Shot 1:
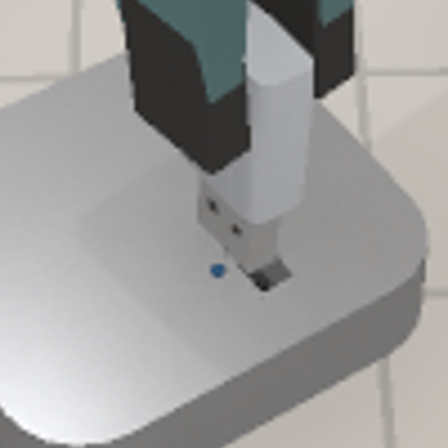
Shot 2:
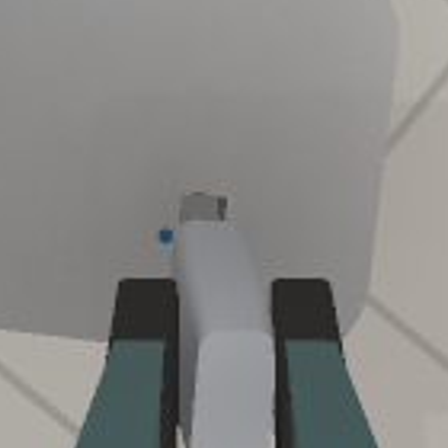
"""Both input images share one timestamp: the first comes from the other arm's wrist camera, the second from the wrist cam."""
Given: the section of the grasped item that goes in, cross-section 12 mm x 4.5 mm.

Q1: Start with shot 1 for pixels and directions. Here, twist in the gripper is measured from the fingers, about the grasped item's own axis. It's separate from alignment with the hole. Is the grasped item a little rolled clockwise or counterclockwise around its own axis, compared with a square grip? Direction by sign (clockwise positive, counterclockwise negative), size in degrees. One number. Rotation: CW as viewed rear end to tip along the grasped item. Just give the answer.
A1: 6
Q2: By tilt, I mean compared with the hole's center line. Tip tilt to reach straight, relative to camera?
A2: 3° away from the camera.
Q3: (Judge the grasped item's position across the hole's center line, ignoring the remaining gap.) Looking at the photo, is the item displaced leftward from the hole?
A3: Yes
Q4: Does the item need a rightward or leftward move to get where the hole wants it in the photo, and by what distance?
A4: Rightward, 2.1 mm
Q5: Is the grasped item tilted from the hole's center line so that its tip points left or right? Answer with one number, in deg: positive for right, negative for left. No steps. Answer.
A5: -4
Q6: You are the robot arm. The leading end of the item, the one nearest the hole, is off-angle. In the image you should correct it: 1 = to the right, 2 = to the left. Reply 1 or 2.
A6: 1
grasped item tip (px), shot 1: (235, 240)
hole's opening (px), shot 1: (251, 254)
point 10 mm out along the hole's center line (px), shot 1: (251, 205)
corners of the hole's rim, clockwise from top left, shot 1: (209, 232), (241, 215), (294, 276), (262, 293)
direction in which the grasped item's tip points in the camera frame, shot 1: [-0.13, 0.63, 0.77]
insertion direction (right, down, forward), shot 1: [-0.06, 0.59, 0.81]
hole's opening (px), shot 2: (203, 240)
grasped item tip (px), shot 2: (193, 237)
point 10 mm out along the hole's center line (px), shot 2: (206, 278)
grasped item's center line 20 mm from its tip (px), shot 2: (213, 321)
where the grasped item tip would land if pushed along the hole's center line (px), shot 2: (193, 228)
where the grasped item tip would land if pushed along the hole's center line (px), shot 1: (236, 253)
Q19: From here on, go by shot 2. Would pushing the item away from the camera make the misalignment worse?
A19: No
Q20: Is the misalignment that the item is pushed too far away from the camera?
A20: No
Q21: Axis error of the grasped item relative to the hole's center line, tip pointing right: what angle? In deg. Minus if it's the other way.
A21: -5
